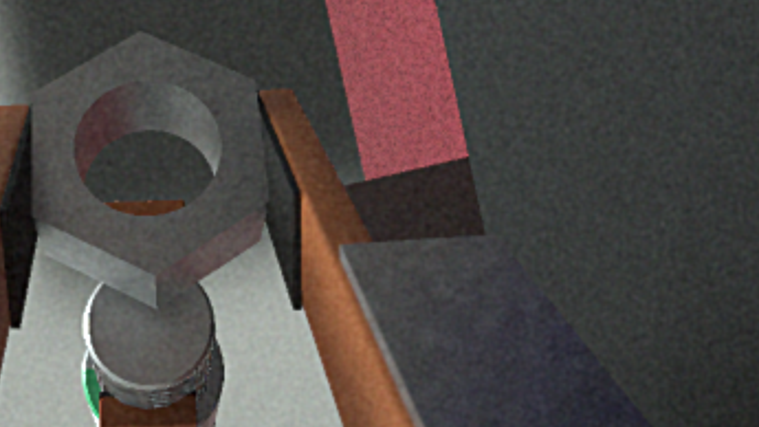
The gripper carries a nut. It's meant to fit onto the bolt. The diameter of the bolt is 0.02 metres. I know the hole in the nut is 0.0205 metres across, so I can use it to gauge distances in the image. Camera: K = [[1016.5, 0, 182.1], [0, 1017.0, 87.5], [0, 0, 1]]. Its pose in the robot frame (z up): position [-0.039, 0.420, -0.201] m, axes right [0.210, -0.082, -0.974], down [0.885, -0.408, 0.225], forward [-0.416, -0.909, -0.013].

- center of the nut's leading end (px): (149, 190)
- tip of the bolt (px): (149, 322)
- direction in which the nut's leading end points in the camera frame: [-0.01, 0.46, 0.89]
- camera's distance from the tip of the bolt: 15.3 cm
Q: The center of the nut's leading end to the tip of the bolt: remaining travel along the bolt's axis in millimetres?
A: Can't tell exactly when looking along the axis: about 0 to 14 mm. A side view would help.
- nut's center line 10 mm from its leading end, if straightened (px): (148, 165)
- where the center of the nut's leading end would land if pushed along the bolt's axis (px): (150, 196)
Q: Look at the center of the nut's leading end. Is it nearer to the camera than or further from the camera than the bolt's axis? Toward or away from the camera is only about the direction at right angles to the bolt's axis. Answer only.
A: further
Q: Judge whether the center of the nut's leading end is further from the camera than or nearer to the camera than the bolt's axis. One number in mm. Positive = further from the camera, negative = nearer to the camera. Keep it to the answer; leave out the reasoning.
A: 19.6
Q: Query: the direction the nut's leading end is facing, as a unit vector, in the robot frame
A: [0.03, -0.99, 0.10]
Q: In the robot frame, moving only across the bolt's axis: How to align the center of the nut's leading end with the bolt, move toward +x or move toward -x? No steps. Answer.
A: +x
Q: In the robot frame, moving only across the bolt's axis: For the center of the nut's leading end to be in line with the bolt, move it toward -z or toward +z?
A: +z
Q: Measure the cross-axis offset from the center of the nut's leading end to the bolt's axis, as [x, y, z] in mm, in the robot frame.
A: [19.2, 1.0, 3.9]
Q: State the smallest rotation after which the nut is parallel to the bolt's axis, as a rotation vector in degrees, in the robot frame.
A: [0, 0, 0]
